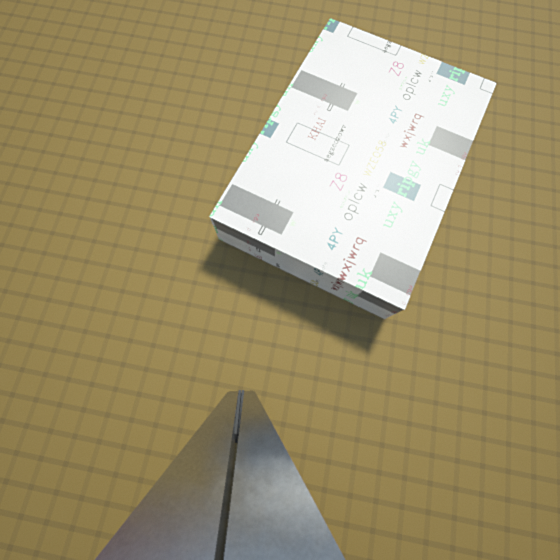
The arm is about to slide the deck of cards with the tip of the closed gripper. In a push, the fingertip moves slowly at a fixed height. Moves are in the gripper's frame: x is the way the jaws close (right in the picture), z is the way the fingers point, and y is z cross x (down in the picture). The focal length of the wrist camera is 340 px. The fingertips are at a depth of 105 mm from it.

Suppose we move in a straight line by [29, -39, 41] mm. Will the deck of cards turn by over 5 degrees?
No.

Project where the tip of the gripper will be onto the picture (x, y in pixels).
[325, 225]

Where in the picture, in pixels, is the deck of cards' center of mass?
[356, 161]
